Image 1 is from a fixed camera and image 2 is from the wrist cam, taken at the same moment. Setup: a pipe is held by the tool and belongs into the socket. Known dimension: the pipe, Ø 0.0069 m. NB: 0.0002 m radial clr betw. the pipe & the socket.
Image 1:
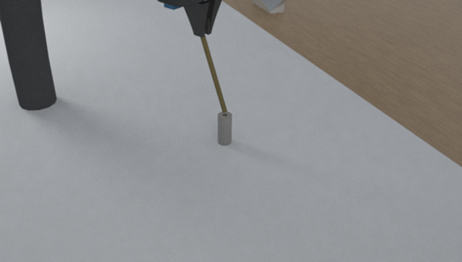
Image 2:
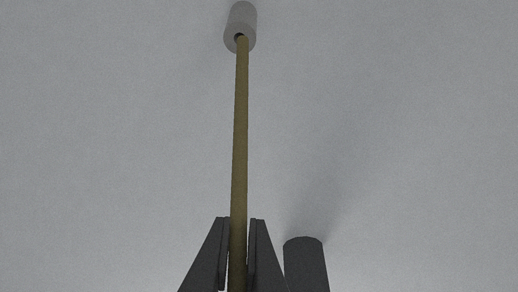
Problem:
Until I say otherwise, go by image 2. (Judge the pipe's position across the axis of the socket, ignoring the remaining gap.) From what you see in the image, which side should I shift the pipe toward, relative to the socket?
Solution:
The left
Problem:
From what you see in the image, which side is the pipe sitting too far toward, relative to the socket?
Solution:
The right
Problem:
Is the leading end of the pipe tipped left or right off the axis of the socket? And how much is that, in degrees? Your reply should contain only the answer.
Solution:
Left, 4.6 deg
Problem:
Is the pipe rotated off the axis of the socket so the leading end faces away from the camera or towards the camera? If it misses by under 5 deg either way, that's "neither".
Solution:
Towards
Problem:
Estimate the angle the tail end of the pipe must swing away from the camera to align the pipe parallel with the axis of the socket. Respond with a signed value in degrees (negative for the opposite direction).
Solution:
-17.7
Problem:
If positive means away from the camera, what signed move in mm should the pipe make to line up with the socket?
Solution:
+2 mm
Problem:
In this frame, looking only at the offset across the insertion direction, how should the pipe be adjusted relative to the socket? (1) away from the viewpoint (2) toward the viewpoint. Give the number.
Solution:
1
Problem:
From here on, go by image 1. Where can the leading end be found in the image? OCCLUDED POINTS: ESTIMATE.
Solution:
[224, 111]
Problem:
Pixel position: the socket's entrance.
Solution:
[224, 115]
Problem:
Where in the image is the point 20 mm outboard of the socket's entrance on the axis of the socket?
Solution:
[224, 102]
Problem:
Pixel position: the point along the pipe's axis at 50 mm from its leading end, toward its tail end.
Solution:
[214, 77]
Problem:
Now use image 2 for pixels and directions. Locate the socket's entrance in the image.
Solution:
[239, 38]
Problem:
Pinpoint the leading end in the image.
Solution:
[242, 40]
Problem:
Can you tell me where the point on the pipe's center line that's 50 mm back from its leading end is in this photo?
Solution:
[241, 108]
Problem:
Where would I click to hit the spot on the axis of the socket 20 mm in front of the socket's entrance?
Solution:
[237, 52]
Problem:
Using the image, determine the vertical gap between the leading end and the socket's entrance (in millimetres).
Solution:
7 mm
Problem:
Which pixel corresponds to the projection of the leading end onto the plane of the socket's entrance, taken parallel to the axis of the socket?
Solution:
[243, 35]
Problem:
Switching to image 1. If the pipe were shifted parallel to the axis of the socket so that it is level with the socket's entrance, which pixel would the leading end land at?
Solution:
[224, 116]
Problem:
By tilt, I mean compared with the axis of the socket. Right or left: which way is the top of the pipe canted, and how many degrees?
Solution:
Left, 15.8 degrees
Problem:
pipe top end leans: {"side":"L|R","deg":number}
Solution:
{"side":"L","deg":15.8}
